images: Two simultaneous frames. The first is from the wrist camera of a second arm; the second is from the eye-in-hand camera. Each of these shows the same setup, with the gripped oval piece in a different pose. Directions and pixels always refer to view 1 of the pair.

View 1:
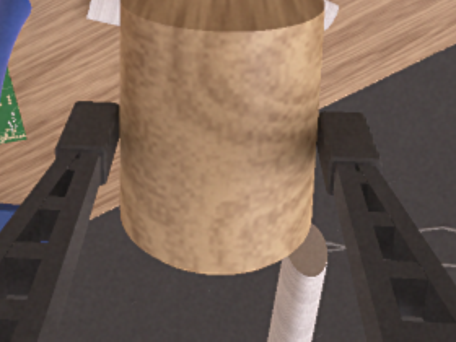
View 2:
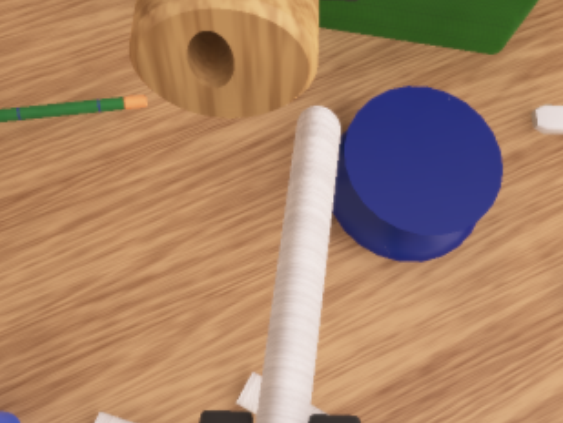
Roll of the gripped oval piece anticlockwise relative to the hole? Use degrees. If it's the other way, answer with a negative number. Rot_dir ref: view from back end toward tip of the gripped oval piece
3
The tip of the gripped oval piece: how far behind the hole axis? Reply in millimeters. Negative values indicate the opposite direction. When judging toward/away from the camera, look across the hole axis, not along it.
10.0
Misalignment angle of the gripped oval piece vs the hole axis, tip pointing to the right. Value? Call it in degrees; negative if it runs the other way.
6
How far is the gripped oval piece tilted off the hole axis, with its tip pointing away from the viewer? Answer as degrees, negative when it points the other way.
-2
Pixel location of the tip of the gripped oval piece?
(306, 247)

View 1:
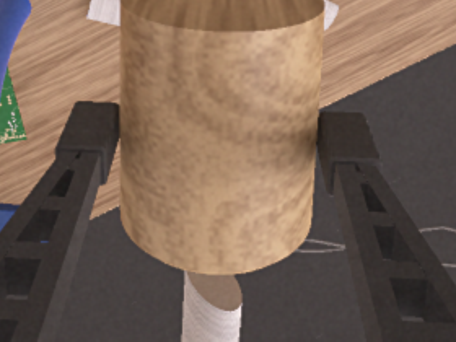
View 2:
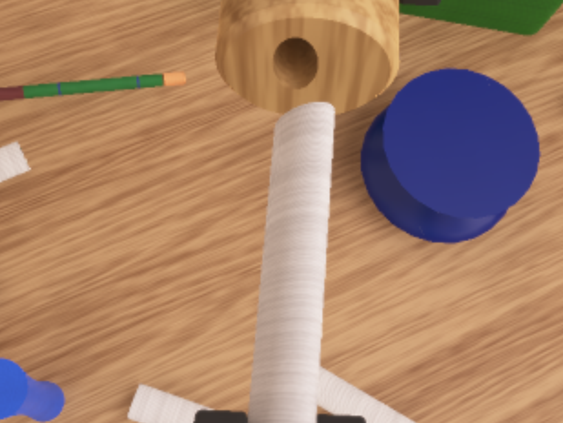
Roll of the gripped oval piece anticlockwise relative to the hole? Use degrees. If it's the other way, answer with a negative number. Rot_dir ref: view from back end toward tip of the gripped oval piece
-31
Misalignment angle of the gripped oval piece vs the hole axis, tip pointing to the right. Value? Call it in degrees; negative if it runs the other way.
1
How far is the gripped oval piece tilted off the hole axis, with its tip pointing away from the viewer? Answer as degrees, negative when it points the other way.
-3
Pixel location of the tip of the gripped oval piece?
(212, 279)

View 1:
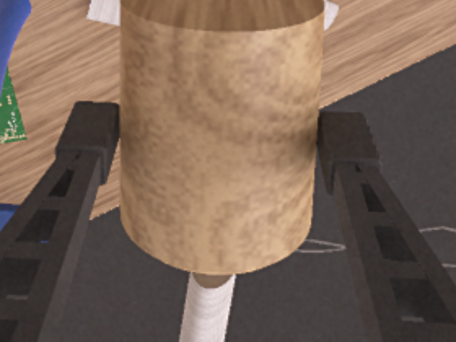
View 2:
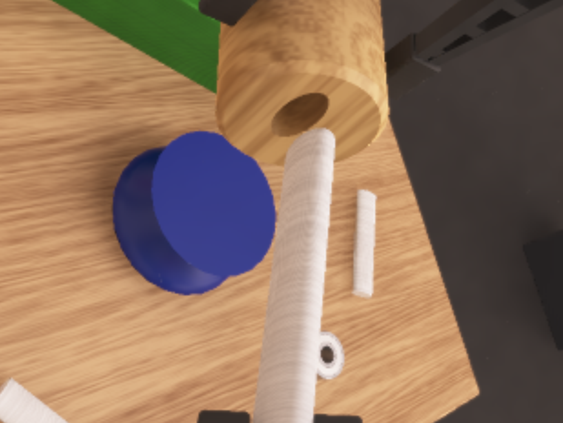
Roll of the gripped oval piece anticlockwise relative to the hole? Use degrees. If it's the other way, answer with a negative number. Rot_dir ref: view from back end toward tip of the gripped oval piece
12
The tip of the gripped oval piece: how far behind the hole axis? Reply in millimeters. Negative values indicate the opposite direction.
0.0
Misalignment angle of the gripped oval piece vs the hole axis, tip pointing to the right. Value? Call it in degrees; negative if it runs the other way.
7
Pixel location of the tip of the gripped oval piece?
(215, 259)

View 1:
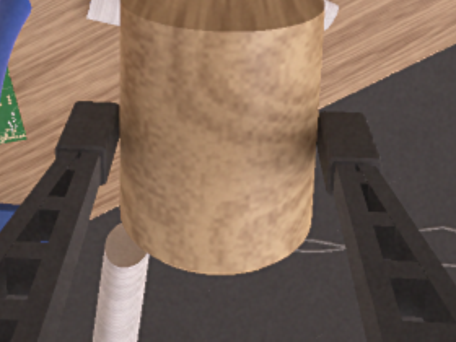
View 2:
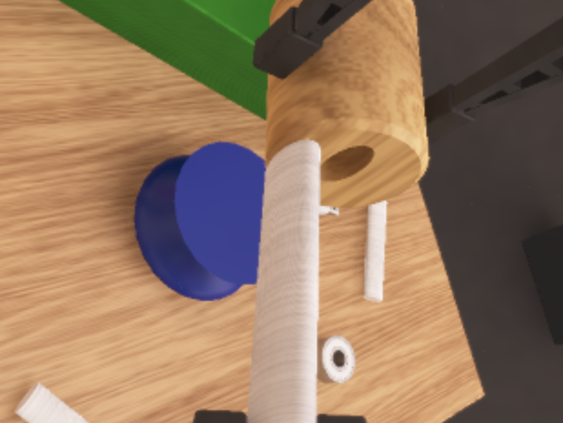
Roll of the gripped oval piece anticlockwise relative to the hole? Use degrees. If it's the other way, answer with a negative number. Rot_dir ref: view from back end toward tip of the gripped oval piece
2
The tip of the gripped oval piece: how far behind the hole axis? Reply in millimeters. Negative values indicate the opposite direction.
0.9
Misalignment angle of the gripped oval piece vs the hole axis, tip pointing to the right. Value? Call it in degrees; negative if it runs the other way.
7
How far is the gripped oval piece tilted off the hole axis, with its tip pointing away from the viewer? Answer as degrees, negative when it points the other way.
6
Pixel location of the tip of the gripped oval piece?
(128, 242)
